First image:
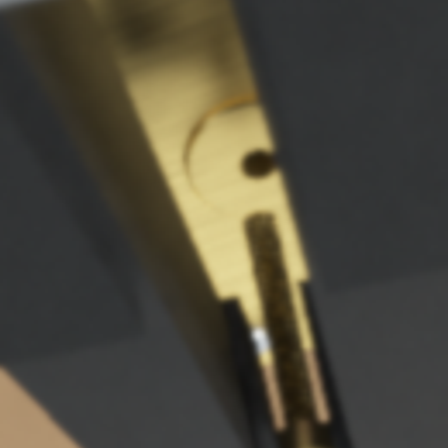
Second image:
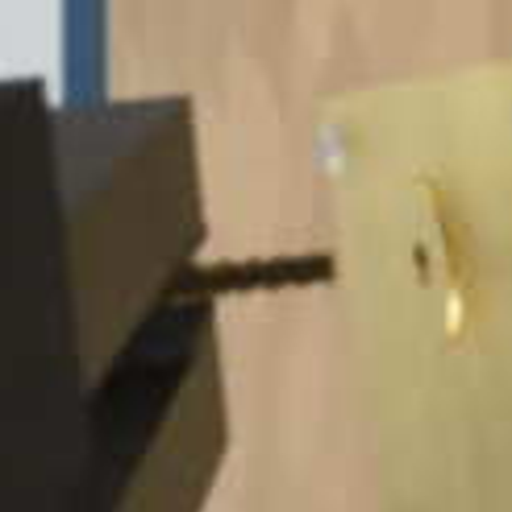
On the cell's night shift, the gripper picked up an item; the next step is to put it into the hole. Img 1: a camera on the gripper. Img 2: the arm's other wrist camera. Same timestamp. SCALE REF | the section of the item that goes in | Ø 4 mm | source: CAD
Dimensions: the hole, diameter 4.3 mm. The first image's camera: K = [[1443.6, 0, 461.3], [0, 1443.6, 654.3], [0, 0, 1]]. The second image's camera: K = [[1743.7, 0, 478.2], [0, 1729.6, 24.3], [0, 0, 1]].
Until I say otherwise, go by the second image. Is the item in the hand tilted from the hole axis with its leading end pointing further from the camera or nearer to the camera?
Nearer
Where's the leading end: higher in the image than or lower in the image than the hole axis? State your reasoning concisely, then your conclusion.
Leading end at (337, 266), hole at (422, 262)
Gap along the axis ≈ 8.2 mm
Pushed straight in, it lands at (420, 251)
Its miss has a component of 11.5 px toward the top of the picture
Scale that way ≈ 10.68 px/mm
Offset = 11.5 / 10.68 = 1.1 mm
So: Higher
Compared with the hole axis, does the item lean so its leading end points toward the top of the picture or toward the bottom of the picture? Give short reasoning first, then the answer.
Leading end at (337, 266)
10 mm back along its center line: (228, 278)
If it were straight, that would be at (231, 286)
The difference has a component of 9.3 px toward the top of the picture
At about 11.03 px/mm, that's 9.3 / 11.03 = 0.8 mm
Its tail end leans asin(0.8 / 10) = 5° that way, so its leading end points toward the bottom of the picture
So: Down
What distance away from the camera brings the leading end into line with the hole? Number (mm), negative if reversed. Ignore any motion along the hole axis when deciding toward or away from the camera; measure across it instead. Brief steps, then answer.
The second image: leading end at (337, 266), hole at (422, 262)
The first image: leading end at (259, 219), hole at (258, 164)
Let g be the gap along the axis, d the offset away from the second image's camera, and s the offset downward in the second image
s ≈ -1.1 mm
In the second image it looks 7.7 mm out along the axis: 0.95 g + 0.31 d = 7.7
In the first image it looks 5.4 mm out along the axis: 0.65 g + 0.72 d - 0.23 s = 5.4
Solving: g = 8.2 mm, d = -0.2 mm
So: +0.2
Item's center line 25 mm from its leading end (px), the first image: (304, 435)
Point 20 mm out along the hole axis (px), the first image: (286, 297)
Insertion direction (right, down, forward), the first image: [-0.21, -0.85, 0.49]
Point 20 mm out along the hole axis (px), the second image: (213, 302)
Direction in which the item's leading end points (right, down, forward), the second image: [0.99, -0.09, 0.09]
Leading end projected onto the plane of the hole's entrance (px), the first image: (248, 166)
